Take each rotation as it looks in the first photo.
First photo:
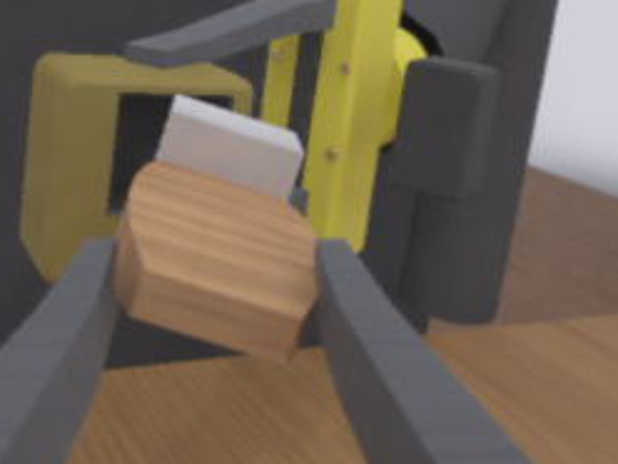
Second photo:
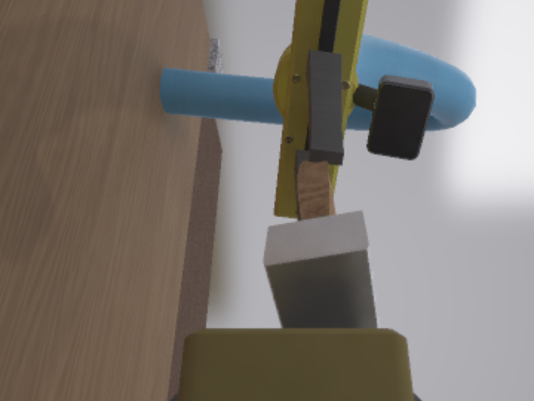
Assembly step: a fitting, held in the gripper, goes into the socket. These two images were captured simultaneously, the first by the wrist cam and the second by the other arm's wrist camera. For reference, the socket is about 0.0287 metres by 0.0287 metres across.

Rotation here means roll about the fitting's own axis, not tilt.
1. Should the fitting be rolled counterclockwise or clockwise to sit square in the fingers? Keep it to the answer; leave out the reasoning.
counterclockwise
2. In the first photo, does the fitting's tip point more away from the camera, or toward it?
away
